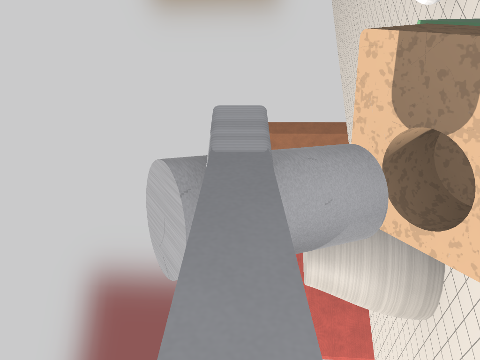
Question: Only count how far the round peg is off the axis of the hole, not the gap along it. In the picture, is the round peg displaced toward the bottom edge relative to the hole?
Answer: No
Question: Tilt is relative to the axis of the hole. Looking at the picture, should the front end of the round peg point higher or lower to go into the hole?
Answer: higher
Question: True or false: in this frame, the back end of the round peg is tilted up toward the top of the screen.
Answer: True
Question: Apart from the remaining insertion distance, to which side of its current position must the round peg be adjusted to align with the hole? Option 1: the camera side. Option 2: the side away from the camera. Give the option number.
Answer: 1
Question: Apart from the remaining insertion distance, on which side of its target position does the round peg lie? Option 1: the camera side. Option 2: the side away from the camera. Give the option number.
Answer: 2
